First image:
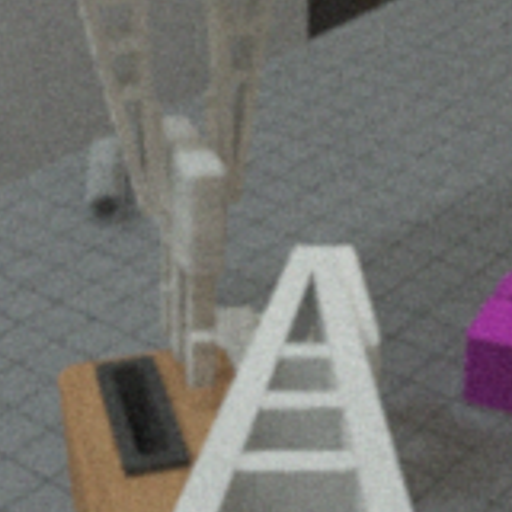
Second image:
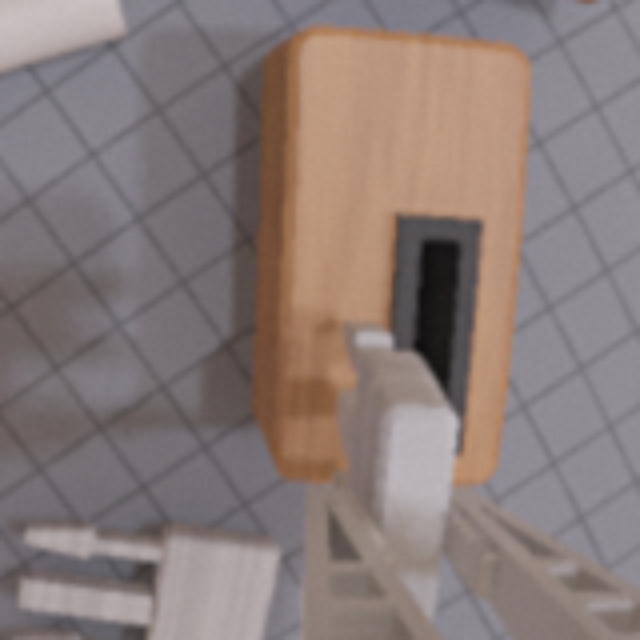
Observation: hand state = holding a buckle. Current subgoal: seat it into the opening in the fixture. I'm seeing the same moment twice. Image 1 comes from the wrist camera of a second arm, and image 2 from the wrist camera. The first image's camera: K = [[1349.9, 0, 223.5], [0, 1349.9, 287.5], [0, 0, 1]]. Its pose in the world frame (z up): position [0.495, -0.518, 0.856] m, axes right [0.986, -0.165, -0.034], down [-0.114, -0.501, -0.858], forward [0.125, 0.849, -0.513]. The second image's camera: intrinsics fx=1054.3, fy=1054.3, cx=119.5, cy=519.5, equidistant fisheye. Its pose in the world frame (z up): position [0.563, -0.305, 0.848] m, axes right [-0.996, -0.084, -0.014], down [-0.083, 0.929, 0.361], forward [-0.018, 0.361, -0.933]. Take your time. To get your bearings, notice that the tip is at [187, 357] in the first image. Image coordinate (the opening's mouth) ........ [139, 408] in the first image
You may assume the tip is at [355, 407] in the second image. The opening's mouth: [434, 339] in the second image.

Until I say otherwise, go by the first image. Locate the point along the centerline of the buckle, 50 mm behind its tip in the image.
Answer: [188, 148]
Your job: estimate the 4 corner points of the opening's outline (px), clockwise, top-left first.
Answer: [110, 369], [141, 364], [171, 450], [137, 456]
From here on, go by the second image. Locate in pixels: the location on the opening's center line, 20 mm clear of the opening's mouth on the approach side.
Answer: [470, 366]
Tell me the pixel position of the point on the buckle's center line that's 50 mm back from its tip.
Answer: [405, 549]
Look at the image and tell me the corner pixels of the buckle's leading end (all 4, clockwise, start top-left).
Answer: [343, 320], [379, 321], [365, 489], [332, 488]
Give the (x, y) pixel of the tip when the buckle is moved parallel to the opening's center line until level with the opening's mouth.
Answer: [351, 401]
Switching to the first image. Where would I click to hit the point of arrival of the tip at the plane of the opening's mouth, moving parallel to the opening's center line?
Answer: [187, 370]
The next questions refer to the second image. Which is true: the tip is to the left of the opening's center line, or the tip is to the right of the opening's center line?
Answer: left
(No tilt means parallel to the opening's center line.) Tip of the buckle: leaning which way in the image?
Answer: Right
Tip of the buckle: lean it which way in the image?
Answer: Left
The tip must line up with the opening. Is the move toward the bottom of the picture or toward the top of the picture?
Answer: up
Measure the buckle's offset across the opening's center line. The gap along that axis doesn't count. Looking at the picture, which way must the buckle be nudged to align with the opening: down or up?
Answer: Up
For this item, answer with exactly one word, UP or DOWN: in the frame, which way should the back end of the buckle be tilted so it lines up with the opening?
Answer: UP
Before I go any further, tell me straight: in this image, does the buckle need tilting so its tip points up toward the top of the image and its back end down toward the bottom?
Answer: No
